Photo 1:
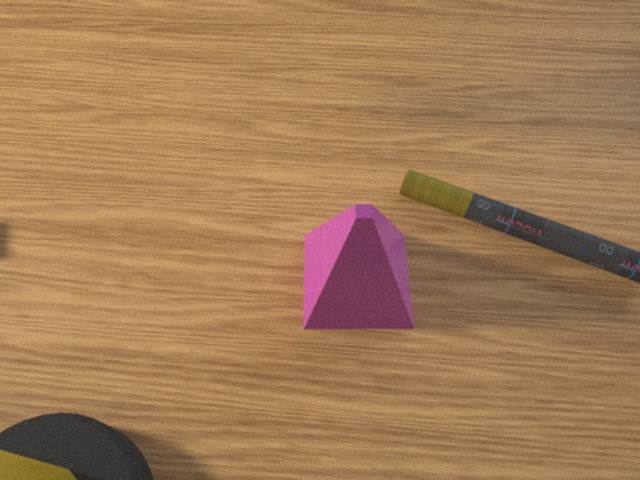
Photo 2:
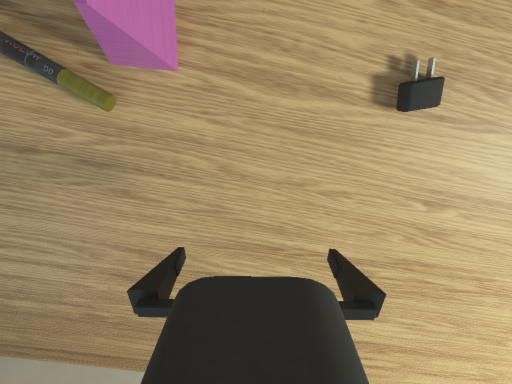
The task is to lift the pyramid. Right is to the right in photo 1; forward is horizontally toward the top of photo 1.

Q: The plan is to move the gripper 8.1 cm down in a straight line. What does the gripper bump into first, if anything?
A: Nothing
